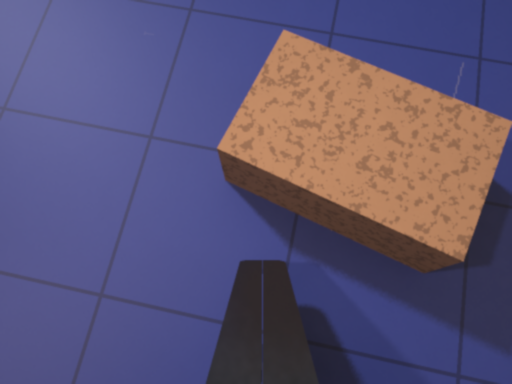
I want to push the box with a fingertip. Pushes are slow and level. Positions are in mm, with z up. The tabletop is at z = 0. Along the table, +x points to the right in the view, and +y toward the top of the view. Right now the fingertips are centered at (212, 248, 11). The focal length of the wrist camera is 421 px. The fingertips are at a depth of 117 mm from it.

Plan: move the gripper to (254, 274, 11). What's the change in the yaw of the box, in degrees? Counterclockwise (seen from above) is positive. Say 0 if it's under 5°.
32
